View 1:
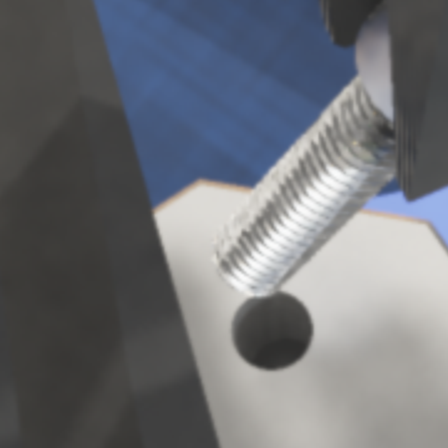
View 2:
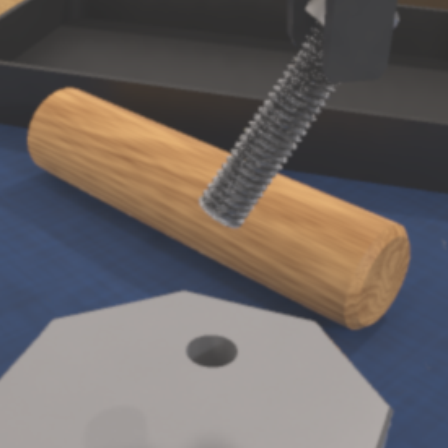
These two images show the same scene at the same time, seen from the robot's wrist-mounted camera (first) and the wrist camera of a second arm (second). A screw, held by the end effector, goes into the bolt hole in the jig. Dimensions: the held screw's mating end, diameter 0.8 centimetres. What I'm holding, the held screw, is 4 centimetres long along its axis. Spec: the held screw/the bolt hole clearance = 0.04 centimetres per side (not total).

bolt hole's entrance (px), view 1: [272, 330]
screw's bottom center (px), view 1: [249, 259]
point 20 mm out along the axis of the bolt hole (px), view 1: [256, 282]
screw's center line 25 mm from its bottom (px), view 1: [377, 124]
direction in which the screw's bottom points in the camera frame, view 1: [-0.44, 0.40, 0.81]
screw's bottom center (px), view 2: [219, 213]
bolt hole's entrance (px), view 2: [211, 350]
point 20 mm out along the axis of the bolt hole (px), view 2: [217, 252]
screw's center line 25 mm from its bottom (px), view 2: [311, 77]
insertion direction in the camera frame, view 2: [0.04, 0.93, 0.36]
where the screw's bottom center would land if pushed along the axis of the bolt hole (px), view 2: [211, 349]
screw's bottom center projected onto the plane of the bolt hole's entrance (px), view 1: [270, 327]

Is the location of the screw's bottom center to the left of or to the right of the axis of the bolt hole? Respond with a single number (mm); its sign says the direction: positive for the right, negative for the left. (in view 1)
-0.1

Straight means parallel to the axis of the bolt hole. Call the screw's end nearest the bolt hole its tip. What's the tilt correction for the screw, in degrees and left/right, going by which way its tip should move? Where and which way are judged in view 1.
29° right

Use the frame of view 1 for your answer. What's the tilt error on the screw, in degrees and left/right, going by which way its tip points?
29° left

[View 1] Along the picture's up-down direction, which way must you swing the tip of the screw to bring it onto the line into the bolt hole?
Upward
